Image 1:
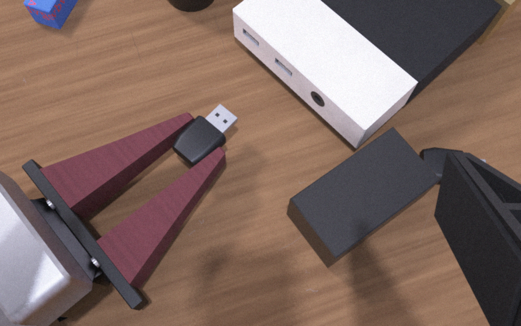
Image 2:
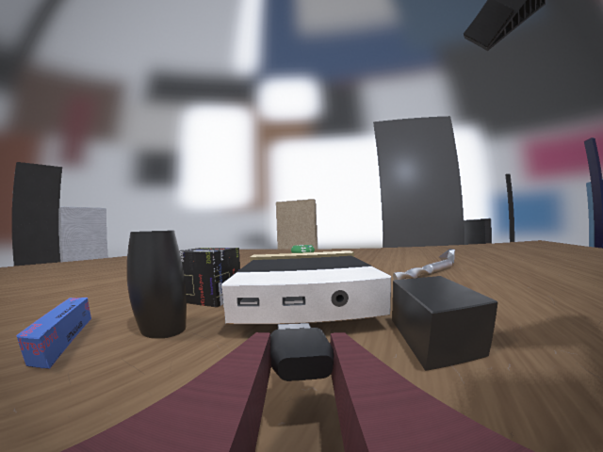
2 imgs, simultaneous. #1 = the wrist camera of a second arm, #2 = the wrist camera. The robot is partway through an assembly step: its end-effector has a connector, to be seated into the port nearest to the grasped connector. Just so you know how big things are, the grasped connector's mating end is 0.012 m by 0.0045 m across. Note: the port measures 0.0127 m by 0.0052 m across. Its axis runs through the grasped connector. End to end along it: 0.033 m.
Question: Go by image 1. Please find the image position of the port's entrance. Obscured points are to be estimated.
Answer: (283, 67)
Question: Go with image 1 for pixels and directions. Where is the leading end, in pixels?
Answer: (228, 112)
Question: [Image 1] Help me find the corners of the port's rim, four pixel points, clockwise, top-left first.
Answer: (275, 57), (292, 72), (291, 78), (274, 62)
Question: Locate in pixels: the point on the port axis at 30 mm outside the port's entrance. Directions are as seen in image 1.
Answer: (240, 102)
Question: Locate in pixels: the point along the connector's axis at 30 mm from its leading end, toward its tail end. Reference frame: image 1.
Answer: (187, 153)
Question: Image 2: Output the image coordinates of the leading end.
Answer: (293, 329)
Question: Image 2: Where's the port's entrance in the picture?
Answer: (293, 301)
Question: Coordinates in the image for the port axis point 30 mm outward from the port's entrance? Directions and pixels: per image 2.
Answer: (293, 320)
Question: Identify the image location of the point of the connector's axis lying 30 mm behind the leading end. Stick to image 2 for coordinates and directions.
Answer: (304, 364)
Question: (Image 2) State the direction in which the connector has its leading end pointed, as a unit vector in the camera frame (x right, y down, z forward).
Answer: [-0.13, 0.06, 0.99]
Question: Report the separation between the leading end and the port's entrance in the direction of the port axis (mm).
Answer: 38.3 mm
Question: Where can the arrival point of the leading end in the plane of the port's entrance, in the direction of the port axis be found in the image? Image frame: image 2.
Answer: (294, 301)
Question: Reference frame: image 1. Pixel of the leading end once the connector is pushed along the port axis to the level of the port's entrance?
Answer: (283, 68)
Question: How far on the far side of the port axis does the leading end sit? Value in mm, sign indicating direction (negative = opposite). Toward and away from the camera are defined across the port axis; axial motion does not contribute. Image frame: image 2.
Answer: 0.3
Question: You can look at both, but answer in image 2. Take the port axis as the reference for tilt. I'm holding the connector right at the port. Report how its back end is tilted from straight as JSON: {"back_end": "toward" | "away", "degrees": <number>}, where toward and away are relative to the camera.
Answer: {"back_end": "toward", "degrees": 2.9}
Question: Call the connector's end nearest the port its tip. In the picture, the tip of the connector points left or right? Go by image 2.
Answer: left
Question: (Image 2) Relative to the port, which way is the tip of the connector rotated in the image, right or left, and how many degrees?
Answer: Left, 6.3 degrees
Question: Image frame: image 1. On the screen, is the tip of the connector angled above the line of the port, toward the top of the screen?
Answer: Yes
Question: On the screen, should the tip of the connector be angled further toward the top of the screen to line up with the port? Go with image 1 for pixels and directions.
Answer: No
